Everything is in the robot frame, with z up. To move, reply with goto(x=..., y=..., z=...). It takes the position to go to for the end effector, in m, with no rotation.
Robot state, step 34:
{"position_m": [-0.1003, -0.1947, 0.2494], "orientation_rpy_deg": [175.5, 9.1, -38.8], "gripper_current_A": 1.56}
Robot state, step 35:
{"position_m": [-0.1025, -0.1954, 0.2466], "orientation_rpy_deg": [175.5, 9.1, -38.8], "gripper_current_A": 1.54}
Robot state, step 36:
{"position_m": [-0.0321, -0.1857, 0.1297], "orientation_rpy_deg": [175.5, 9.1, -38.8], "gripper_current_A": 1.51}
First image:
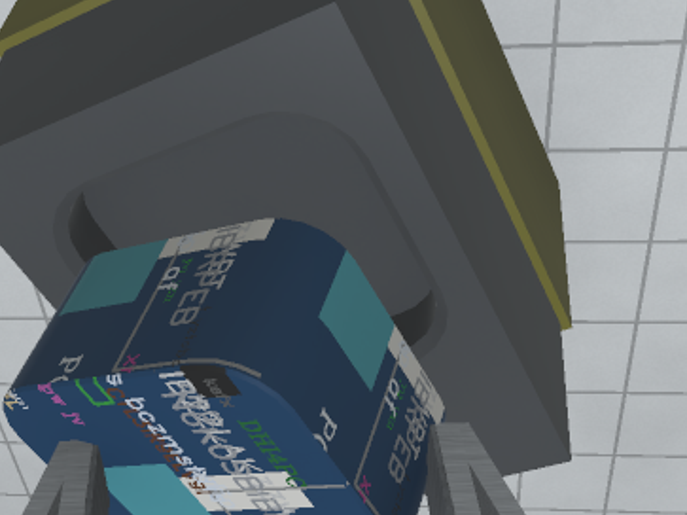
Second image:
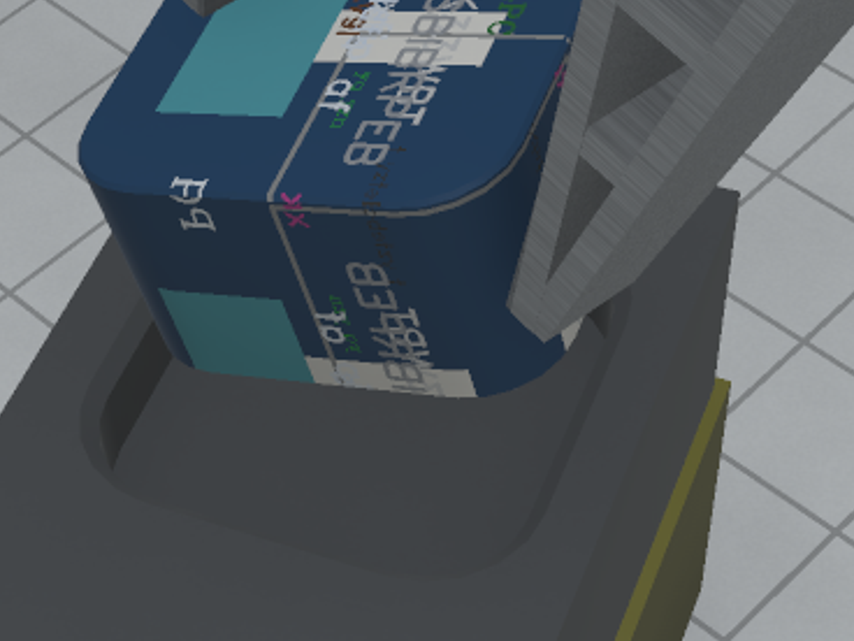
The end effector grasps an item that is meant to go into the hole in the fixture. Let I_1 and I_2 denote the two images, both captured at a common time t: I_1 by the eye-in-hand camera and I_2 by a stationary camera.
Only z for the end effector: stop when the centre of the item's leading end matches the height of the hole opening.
goto(x=-0.0321, y=-0.1857, z=0.1085)
